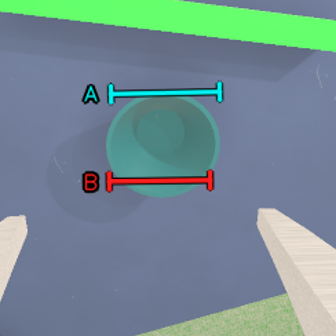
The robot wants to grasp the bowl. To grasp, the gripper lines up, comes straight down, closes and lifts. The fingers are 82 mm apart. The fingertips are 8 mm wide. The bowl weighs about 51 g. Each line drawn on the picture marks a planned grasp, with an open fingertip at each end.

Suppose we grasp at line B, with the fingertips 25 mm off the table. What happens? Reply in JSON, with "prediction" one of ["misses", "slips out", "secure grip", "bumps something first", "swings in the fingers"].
{"prediction": "slips out"}
